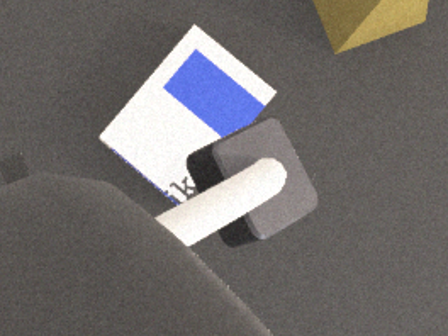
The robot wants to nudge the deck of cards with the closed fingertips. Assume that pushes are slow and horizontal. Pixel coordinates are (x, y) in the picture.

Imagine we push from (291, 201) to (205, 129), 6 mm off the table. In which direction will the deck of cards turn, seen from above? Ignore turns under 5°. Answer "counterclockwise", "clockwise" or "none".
none
